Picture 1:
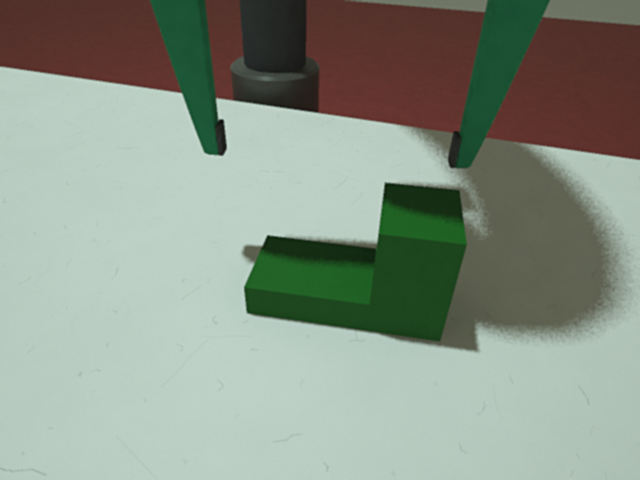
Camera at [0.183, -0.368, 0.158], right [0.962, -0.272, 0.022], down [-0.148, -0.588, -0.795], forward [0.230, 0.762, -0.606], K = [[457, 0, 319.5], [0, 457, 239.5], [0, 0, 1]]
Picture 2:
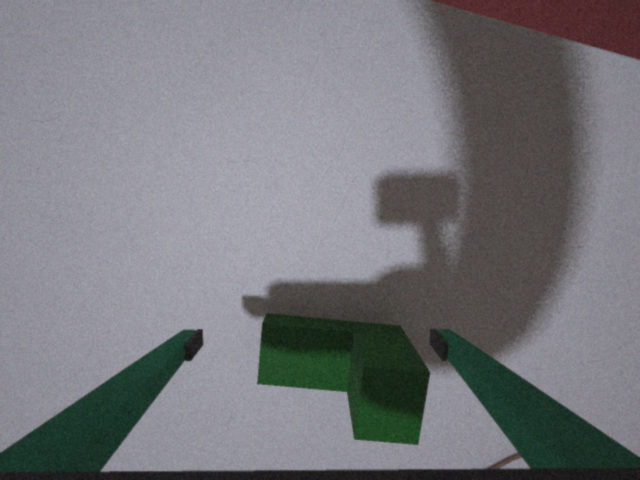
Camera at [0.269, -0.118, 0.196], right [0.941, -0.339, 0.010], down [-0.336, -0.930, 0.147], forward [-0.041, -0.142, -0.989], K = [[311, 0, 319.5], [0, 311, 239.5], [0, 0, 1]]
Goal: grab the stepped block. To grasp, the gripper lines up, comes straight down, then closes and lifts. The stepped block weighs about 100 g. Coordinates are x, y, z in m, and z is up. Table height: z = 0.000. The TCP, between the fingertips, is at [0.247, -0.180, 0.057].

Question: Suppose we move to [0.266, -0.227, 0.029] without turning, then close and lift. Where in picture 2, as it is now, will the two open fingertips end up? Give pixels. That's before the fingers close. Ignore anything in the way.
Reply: [283, 376] and [467, 375]

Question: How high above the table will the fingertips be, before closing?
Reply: 0.029 m

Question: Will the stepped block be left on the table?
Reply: No

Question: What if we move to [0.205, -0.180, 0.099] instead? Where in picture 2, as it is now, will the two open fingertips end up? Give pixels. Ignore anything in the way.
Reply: [45, 432] and [357, 430]

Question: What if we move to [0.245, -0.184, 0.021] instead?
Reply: [225, 315] and [406, 315]

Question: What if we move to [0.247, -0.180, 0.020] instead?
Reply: [226, 307] and [407, 307]
